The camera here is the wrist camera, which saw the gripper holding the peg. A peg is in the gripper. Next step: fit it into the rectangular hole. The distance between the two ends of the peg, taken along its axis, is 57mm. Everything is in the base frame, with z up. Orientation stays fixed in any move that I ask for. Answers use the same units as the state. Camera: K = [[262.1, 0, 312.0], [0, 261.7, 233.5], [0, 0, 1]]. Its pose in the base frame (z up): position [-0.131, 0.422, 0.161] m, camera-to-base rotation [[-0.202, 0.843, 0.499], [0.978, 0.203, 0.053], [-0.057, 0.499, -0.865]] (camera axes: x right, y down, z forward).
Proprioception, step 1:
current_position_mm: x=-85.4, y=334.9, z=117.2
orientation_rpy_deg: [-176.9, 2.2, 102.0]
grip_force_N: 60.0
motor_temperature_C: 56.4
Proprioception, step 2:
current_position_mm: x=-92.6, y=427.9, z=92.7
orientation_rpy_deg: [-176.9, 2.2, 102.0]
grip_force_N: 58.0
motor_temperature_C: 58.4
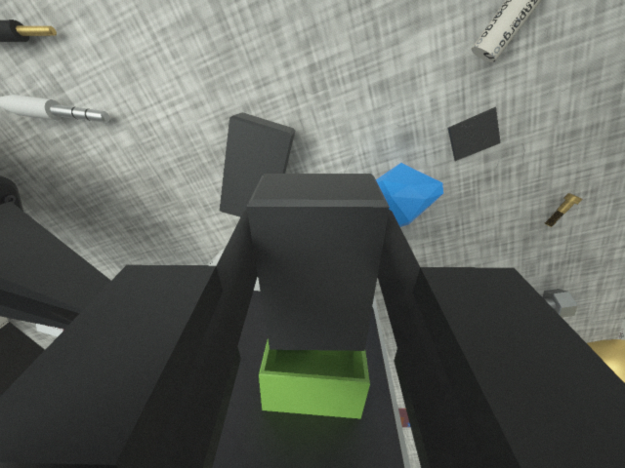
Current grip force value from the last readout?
58.0 N
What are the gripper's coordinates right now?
x=-92.6, y=427.9, z=92.7
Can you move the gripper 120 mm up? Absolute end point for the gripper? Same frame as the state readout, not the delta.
x=-92.6, y=427.9, z=212.7
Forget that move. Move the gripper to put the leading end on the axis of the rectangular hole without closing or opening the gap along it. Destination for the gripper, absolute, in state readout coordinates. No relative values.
x=-92.6, y=428.0, z=90.9
